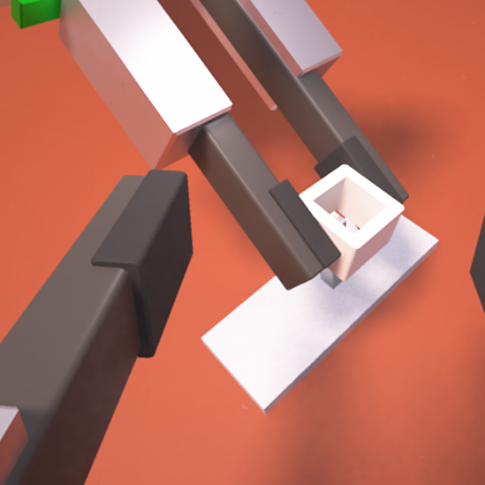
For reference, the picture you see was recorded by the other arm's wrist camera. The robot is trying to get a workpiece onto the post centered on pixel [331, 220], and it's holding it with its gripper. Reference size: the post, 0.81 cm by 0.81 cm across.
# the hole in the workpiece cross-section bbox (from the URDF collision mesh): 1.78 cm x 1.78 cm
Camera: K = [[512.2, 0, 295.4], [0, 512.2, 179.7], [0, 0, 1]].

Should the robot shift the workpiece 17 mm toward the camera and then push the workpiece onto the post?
Not yet. That move goes the wrong way. Tilt the workpiece's tail end 11.9° left and 2.6° toward the camera, pivoting on its bottom. Turn it 3.2° clockwise, as seen from its tail end. Shift the workpiece 17 mm away from the camera. Then slide it straight on.

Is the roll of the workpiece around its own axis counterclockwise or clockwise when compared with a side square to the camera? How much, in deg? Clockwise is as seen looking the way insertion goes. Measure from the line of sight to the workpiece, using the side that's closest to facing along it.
26.1° clockwise
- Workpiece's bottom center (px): [339, 237]
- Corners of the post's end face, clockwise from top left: [316, 220], [331, 209], [346, 220], [331, 232]
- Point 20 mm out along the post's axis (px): [330, 186]
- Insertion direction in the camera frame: [0.07, 0.67, 0.74]
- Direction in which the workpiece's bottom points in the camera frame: [-0.14, 0.69, 0.71]
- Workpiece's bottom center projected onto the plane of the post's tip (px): [339, 257]
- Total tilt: 12.2°
